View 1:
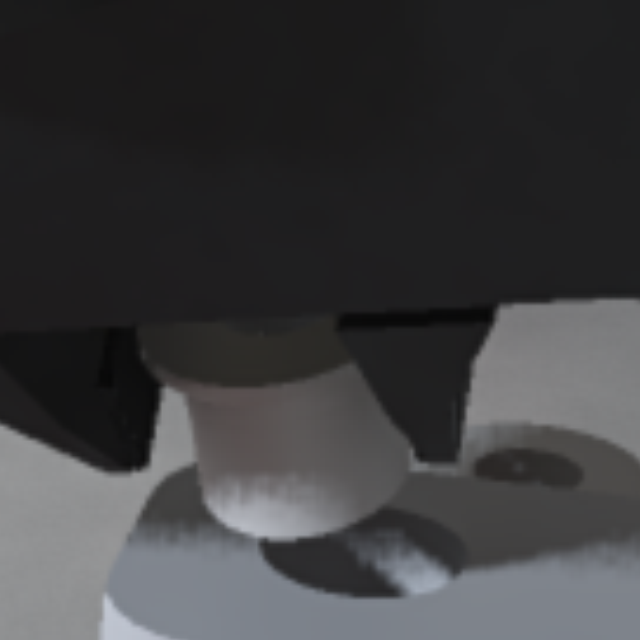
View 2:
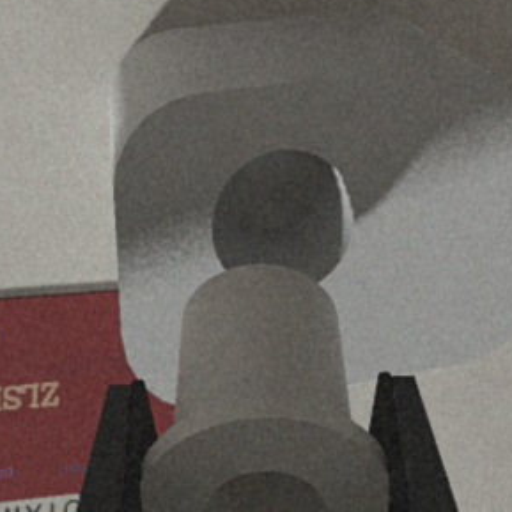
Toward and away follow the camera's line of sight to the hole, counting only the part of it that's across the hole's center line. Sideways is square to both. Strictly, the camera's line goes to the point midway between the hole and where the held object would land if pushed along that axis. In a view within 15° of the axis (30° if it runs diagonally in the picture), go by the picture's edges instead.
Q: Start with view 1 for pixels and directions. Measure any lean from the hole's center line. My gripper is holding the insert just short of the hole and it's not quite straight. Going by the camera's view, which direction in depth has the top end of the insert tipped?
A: Toward the camera
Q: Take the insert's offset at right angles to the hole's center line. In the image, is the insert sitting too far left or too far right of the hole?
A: Left
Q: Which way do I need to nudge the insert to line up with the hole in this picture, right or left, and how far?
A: Right, 6.5 mm
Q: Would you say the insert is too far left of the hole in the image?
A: Yes
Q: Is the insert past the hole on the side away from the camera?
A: No
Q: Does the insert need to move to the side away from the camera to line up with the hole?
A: Yes
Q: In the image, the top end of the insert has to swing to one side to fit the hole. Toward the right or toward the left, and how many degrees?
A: Toward the right, 12°
